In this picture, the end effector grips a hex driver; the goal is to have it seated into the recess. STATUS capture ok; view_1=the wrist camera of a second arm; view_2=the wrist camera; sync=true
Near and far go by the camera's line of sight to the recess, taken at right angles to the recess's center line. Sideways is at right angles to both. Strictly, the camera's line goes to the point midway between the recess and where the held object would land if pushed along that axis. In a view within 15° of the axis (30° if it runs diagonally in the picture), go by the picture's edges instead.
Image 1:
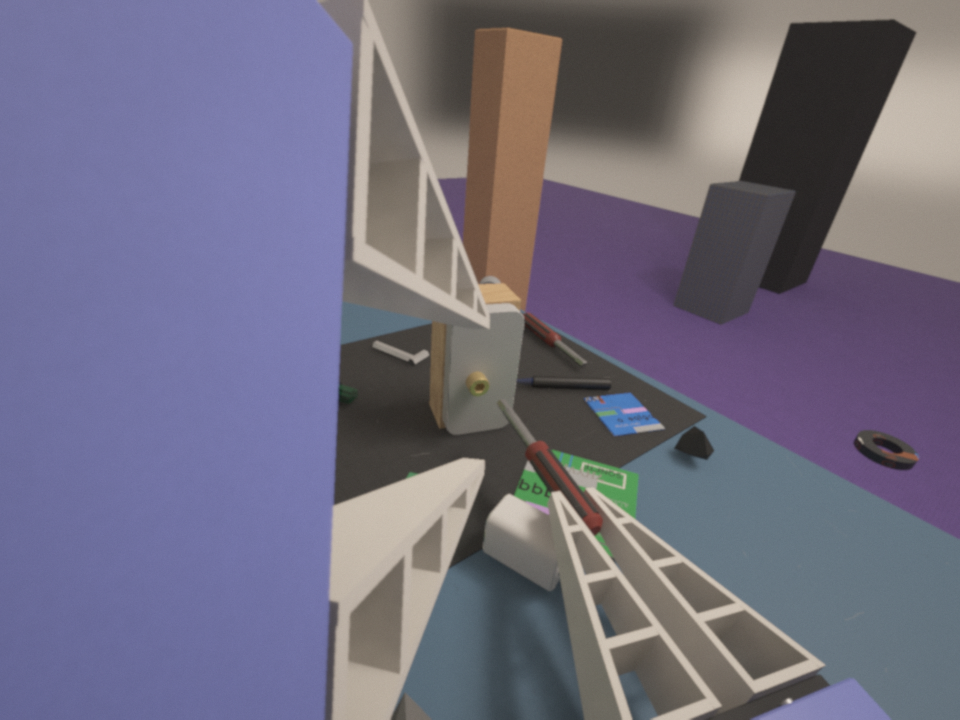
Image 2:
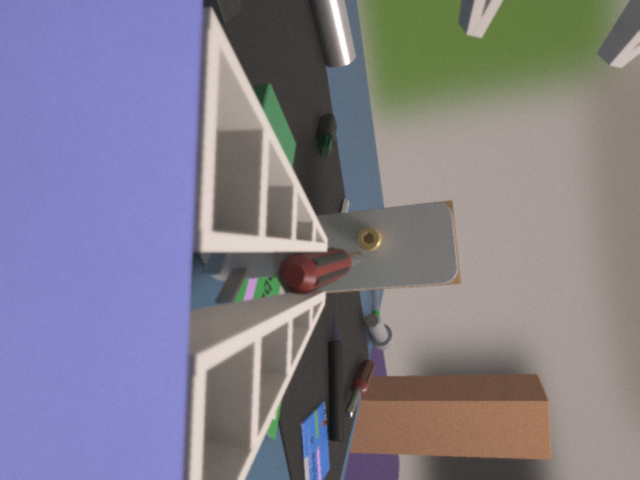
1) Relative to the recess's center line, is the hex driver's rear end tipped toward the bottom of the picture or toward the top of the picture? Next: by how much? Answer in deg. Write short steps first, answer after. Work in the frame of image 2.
Leading end at (358, 256)
50 mm back along its center line: (335, 263)
If it were straight, that would be at (338, 256)
The difference has a component of 7.2 px toward the bottom of the picture
At about 2.2 px/mm, that's 7.2 / 2.2 = 3.3 mm
Its rear end leans asin(3.3 / 50) = 4° that way, so its leading end points toward the top of the picture
Final answer: down, 4°
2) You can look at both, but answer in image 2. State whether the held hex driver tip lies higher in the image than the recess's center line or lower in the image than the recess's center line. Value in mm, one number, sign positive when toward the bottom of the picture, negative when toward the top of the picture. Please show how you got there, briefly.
Leading end at (358, 256), recess at (368, 238)
Gap along the axis ≈ 11.8 mm
Pushed straight in, it lands at (361, 257)
Its miss has a component of 18.6 px toward the bottom of the picture
Scale that way ≈ 1.68 px/mm
Offset = 18.6 / 1.68 = 11.1 mm
Final answer: 11.1
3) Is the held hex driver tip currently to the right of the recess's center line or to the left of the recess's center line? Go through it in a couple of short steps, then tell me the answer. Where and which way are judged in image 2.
Leading end at (358, 256), recess at (368, 238)
Gap along the axis ≈ 11.8 mm
Pushed straight in, it lands at (361, 257)
Its miss has a component of 6.7 px left
Scale that way ≈ 1.67 px/mm
Offset = 6.7 / 1.67 = 4.0 mm
Final answer: left
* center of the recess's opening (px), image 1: (479, 387)
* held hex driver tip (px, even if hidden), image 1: (500, 402)
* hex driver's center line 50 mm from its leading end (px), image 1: (538, 453)
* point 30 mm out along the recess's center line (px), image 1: (496, 415)
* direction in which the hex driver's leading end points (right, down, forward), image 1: [-0.38, -0.51, 0.77]
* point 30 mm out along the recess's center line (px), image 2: (359, 235)
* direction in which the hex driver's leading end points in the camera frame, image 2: [0.29, -0.02, 0.96]
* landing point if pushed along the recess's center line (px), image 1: (494, 392)
